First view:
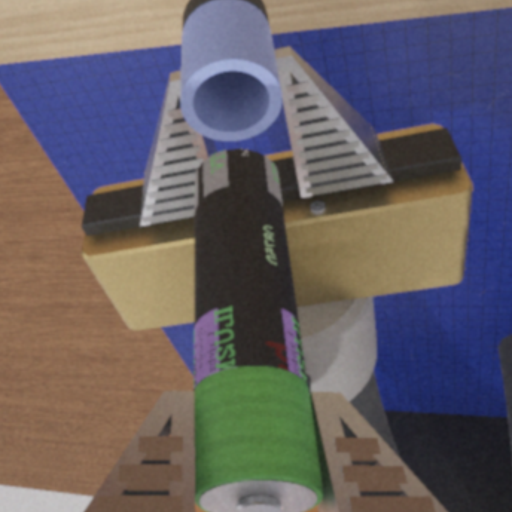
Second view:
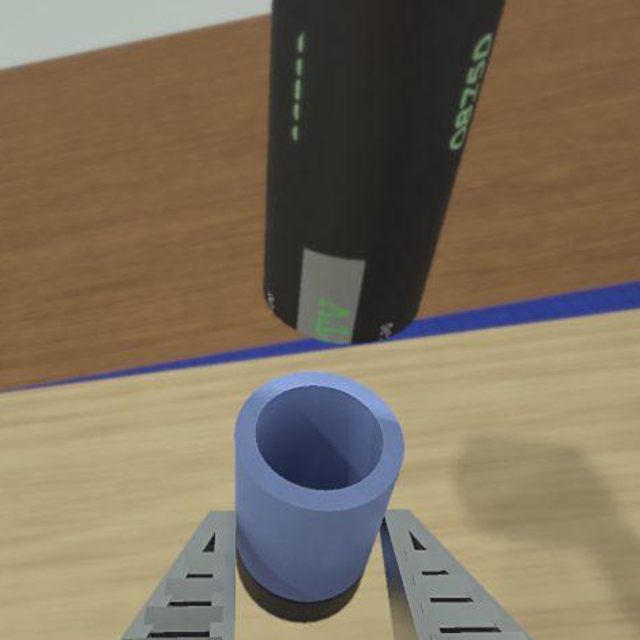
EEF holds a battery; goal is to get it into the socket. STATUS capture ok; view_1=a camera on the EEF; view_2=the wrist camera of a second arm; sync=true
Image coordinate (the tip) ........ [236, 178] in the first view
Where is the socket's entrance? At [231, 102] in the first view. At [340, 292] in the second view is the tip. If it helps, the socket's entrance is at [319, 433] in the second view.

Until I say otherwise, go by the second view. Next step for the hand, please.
It's lined up and straight, so slide it straight in.
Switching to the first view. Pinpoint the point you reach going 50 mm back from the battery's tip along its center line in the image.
[251, 398]
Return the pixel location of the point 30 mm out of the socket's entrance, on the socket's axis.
[237, 187]
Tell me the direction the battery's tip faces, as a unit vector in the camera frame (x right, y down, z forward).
[0.00, -0.70, 0.71]
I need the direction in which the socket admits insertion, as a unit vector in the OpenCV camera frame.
[-0.01, -0.70, 0.71]
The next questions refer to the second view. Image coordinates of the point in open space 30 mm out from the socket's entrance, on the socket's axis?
[345, 273]
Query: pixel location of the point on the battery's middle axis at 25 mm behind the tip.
[374, 66]
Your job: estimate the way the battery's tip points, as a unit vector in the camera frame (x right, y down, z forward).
[-0.03, 0.74, 0.67]
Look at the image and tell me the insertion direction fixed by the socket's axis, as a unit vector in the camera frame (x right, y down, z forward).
[-0.03, 0.74, 0.67]
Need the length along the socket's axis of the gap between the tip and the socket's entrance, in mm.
27.2 mm
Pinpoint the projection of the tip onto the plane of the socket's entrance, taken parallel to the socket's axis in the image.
[318, 433]
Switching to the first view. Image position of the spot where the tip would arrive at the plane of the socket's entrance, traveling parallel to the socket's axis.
[230, 103]
